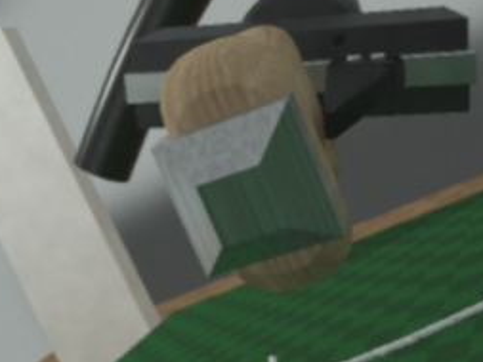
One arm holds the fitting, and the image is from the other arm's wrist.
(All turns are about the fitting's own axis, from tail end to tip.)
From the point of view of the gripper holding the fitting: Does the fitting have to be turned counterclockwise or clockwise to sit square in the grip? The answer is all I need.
counterclockwise
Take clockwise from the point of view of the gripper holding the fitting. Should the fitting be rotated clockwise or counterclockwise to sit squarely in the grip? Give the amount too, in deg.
counterclockwise, 18°
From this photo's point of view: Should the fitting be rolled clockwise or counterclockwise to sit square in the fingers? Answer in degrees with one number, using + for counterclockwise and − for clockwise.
-18
